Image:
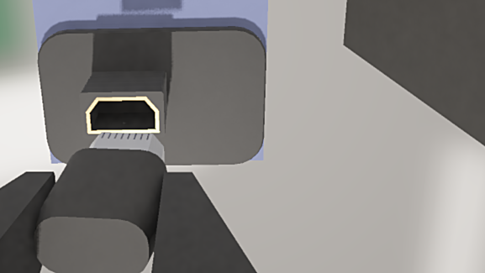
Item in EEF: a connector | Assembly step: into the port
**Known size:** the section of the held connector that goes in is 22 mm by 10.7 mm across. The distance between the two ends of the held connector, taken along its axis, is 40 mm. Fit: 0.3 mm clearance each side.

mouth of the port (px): (122, 115)
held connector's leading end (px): (127, 148)
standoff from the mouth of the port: 1.87 cm
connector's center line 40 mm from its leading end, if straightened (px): (103, 247)
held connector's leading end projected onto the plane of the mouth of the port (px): (134, 119)

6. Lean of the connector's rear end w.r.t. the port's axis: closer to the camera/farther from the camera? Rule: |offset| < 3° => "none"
none

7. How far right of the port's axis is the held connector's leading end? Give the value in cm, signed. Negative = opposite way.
0.44

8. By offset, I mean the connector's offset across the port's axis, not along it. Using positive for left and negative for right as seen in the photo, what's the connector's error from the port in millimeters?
-4.4 mm

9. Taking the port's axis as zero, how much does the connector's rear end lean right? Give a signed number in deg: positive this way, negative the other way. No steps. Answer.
-3.5

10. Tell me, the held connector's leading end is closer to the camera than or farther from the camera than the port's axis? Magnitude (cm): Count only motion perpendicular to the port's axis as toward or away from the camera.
farther, 0.04 cm
